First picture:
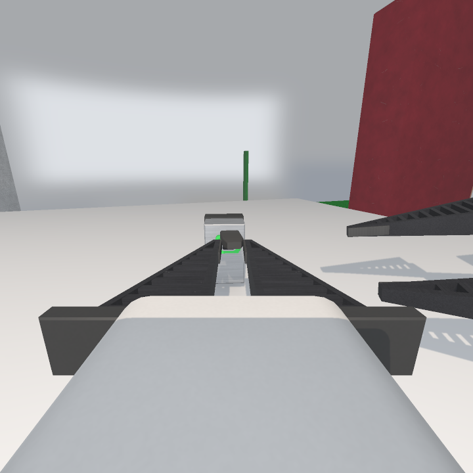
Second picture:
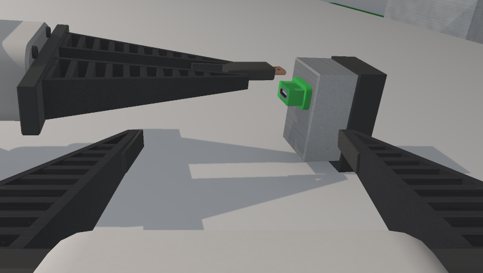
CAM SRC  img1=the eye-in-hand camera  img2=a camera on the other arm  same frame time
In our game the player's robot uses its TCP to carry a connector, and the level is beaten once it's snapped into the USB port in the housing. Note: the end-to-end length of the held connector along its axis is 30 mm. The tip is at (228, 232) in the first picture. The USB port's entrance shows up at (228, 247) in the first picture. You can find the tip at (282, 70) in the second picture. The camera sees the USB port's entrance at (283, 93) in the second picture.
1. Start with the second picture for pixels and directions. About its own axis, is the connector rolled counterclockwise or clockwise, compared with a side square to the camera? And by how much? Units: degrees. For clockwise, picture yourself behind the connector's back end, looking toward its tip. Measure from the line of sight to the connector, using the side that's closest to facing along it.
Unclear from this view: somewhere between 21.0° clockwise and 7.0° counterclockwise. I'd look again from closer, or from another side.
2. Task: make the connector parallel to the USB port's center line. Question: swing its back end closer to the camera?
no
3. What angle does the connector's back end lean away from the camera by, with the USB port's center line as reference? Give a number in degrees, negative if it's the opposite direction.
-4.5
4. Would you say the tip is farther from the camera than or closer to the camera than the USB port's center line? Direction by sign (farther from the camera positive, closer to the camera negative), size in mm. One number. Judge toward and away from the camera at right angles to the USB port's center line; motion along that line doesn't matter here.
-3.6
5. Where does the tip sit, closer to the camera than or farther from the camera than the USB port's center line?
closer
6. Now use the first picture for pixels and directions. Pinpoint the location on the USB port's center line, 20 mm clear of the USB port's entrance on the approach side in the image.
(229, 257)
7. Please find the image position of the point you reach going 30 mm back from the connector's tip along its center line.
(234, 245)
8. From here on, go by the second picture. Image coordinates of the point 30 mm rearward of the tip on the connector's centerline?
(225, 71)
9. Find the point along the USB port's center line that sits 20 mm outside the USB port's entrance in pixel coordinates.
(246, 92)
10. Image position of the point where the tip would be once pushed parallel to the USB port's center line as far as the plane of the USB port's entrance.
(286, 70)
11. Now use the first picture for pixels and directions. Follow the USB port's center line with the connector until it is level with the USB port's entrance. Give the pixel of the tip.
(228, 231)
